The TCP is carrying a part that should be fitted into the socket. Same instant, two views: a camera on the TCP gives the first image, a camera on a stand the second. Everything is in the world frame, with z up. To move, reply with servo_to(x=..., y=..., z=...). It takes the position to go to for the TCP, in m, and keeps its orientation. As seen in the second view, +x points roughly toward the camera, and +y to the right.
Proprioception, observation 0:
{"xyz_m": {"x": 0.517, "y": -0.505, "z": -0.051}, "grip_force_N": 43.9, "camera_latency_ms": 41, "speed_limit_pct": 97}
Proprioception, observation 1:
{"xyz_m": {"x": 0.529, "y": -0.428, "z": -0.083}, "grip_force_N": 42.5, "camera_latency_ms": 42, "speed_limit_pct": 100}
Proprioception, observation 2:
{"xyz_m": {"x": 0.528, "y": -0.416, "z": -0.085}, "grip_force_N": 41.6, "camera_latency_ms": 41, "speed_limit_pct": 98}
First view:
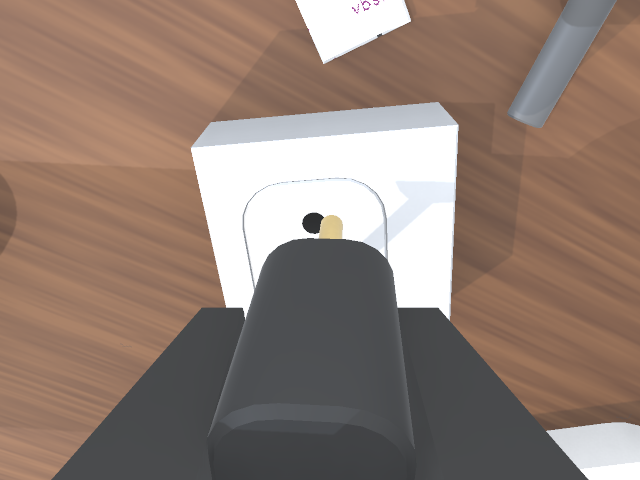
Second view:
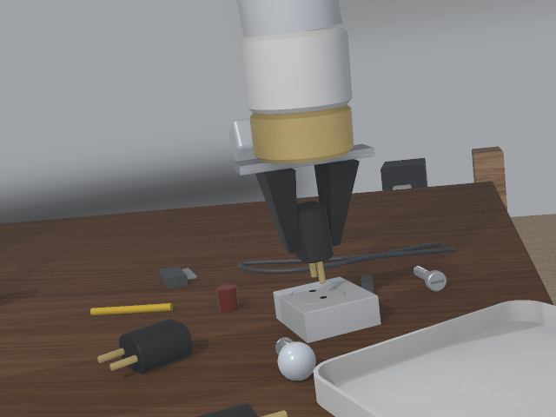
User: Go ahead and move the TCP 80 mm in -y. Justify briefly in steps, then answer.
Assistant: Now at {"x": 0.528, "y": -0.416, "z": -0.085}
Move by {"x": 0.000, "y": -0.080, "z": 0.000}
x: 0.528 + 0.000 = 0.528
y: -0.416 - 0.080 = -0.496
z: -0.085 + 0.000 = -0.085
Answer: servo_to(x=0.528, y=-0.496, z=-0.085)
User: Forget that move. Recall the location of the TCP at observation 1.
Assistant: {"x": 0.529, "y": -0.428, "z": -0.083}
